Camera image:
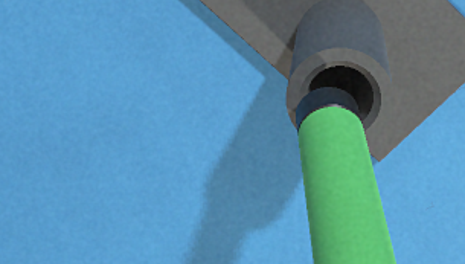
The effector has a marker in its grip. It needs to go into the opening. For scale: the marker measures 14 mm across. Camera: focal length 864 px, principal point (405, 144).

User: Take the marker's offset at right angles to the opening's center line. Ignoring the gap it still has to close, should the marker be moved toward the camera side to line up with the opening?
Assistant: Yes
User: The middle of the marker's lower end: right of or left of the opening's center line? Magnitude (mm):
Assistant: left, 2.9 mm
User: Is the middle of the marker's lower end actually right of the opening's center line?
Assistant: no
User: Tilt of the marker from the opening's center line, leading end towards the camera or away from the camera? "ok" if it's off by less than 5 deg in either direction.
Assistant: towards
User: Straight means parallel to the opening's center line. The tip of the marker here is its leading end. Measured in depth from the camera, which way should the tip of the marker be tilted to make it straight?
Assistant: Away from the camera
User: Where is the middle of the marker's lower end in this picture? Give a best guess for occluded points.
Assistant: (326, 112)
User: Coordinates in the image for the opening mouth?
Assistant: (340, 100)
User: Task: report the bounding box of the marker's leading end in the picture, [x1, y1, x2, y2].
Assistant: [299, 89, 353, 135]
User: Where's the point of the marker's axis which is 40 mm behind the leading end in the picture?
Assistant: (347, 223)
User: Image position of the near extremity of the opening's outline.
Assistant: (341, 67)
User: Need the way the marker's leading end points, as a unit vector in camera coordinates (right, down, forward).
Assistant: [-0.17, -0.54, 0.83]
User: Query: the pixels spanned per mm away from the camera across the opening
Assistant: 4.2
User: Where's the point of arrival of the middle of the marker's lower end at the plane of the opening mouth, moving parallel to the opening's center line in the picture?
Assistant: (327, 106)
